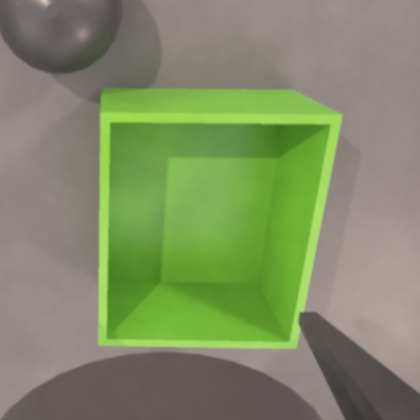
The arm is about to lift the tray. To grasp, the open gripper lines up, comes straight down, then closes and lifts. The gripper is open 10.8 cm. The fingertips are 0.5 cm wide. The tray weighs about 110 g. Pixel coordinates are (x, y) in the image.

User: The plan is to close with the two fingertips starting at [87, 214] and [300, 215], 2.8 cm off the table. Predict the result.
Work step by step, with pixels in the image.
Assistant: Way in: clear.
The fingers overlap it by 2.8 cm from their tips.
Width at the pads: 9.8 cm
Once gripped, the pads press on it head-on.
Weight: about 110 g
Center of mass: [194, 210], 0.1 cm horizontally from the middle of where it's gripped
The pads can hold that.
Answer: It's held firmly, and lifts cleanly.
